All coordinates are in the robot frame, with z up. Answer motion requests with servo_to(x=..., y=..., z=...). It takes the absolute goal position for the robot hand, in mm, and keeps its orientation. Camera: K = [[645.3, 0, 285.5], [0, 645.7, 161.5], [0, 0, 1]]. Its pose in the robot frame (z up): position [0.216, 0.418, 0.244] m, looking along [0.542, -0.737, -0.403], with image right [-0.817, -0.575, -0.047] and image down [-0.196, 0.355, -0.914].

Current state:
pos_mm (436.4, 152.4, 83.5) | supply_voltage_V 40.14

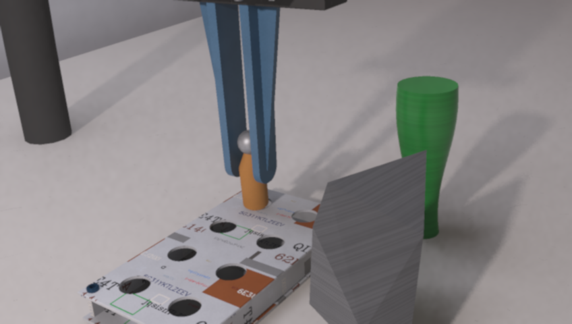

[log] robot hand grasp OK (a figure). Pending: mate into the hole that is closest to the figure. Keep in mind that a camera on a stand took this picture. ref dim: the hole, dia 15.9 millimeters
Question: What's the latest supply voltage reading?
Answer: 40.14 V
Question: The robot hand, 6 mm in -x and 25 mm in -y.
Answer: servo_to(x=430.4, y=127.4, z=83.5)
